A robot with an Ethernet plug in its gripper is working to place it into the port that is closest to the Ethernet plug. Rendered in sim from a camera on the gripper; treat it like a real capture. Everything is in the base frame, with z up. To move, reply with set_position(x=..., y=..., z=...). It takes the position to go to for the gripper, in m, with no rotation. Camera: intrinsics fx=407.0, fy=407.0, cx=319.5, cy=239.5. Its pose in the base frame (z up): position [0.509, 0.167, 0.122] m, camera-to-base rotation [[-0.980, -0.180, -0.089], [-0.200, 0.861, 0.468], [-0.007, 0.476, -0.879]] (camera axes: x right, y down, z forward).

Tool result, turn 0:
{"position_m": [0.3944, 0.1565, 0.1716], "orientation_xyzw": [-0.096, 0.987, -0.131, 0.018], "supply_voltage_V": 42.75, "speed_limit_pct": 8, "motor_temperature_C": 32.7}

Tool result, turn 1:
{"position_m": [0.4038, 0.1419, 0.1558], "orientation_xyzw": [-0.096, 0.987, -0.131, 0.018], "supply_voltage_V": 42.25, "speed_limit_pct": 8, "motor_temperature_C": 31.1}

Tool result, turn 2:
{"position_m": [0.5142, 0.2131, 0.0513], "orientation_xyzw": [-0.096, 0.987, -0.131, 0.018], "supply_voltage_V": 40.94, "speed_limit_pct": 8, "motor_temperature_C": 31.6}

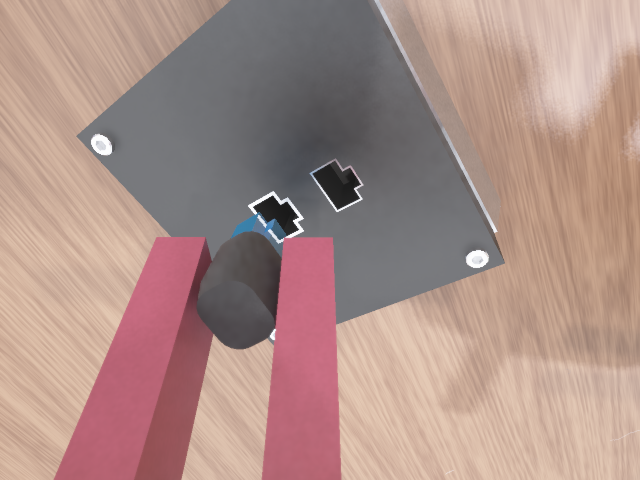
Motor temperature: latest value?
31.6 C
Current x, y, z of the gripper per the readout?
[0.5142, 0.2131, 0.0513]
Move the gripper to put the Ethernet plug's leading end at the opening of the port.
set_position(x=0.5119, y=0.2131, z=0.0397)
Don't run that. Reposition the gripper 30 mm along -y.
set_position(x=0.5142, y=0.1831, z=0.0513)
